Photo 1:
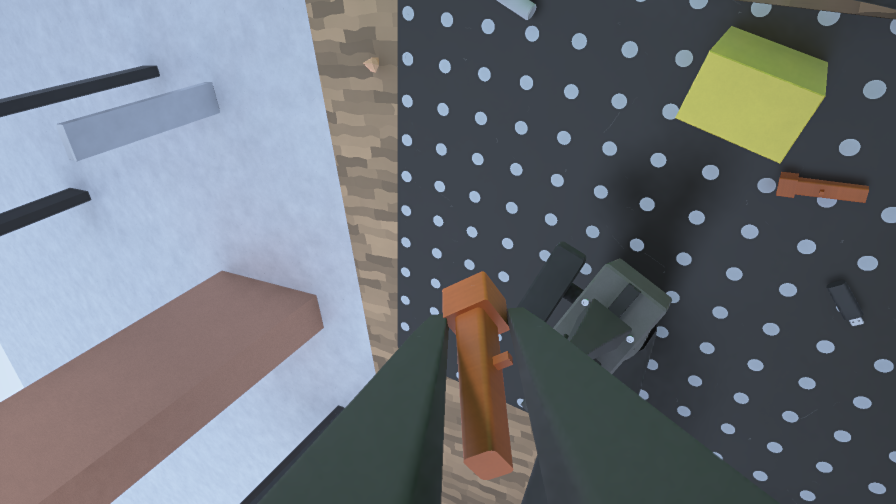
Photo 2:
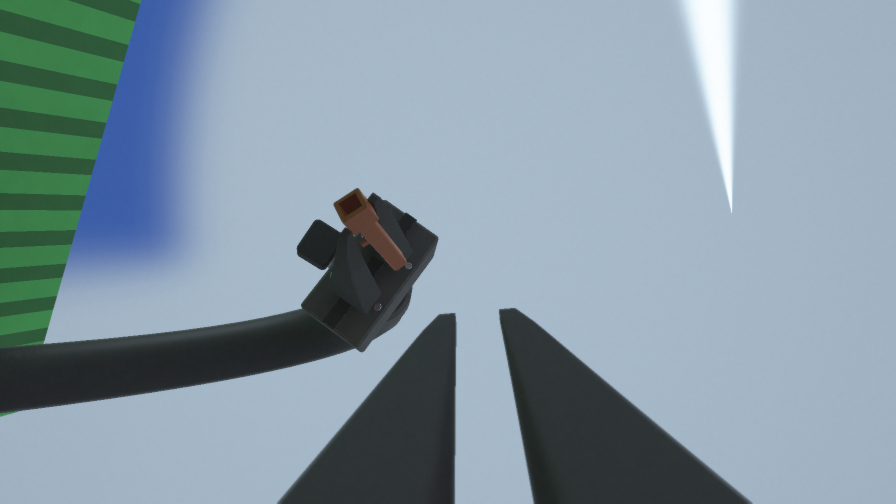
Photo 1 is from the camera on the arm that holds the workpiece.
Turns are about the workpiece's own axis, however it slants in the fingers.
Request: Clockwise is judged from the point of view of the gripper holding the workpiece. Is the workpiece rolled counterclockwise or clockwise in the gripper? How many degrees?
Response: counterclockwise, 26°
